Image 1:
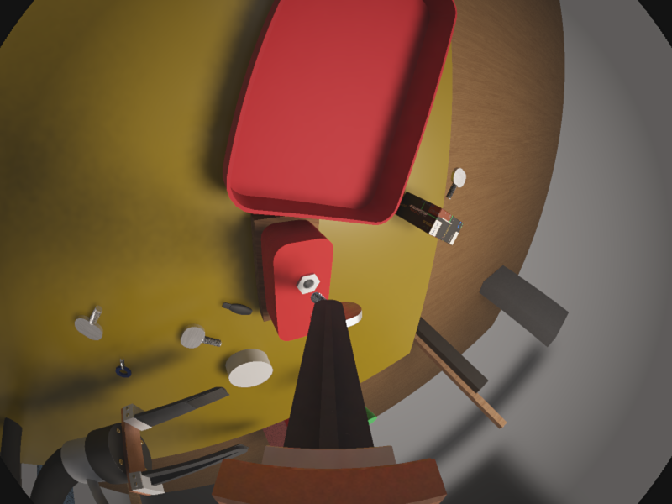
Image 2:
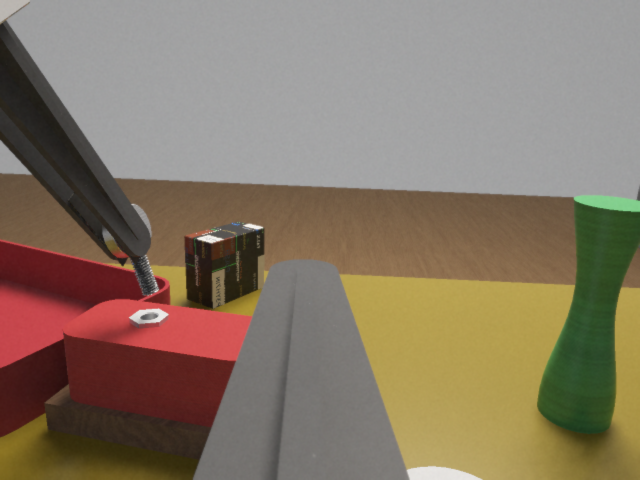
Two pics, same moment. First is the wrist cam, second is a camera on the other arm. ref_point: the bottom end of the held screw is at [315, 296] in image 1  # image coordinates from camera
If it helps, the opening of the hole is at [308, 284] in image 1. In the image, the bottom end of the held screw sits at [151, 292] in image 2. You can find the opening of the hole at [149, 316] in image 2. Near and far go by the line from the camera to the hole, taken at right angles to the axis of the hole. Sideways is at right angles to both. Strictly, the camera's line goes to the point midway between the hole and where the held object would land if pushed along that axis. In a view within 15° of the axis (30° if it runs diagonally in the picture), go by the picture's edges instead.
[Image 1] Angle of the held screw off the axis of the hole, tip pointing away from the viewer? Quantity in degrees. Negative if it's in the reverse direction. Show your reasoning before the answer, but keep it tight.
If it were straight, the held screw would be seen about 48° from end-on
It's seen about 32° from end-on
Its rear end leans 48 - 32 = 16° toward the viewer, so its tip points away from the viewer
=> 16

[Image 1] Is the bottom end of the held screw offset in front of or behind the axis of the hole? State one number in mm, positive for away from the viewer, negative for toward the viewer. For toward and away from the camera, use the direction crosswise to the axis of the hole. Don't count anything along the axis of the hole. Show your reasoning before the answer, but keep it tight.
Image 1: tip at [315, 296], hole at [308, 284]
Image 2: tip at [151, 292], hole at [149, 316]
Let g be the gap along the axis, d the offset away from image 1's camera, and s the offset to the right in image 1
s ≈ -1.2 mm
In image 1 it looks 10.1 mm out along the axis: 0.7 g + 0.71 d = 10.1
In image 2 it looks 1.7 mm across the axis (right is positive): 1.0 d + 0.06 s = 1.7
Solving: g = 12.6 mm, d = 1.8 mm
=> 1.8
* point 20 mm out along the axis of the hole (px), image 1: [320, 301]
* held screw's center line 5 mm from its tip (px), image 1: [318, 299]
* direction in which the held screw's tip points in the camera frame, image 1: [-0.46, -0.21, 0.86]
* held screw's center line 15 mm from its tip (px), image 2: [140, 263]
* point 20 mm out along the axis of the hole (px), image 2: [146, 277]
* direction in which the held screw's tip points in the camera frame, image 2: [0.26, 0.94, 0.24]
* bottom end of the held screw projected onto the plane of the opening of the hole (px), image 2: [152, 316]
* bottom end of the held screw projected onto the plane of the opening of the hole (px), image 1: [308, 286]
